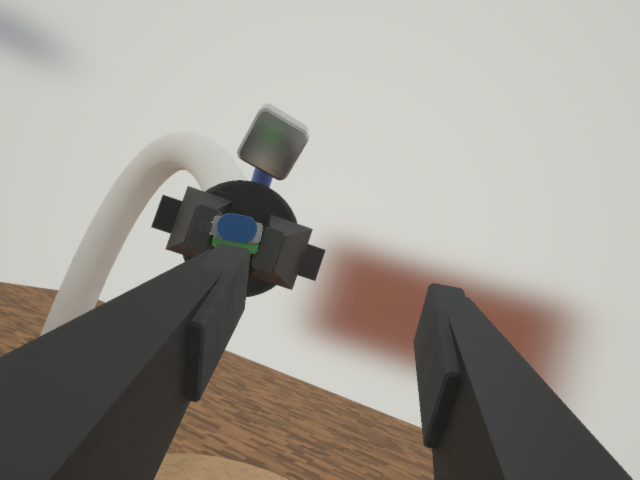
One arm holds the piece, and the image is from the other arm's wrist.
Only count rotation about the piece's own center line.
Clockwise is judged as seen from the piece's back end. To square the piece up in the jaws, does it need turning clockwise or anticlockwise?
Anticlockwise
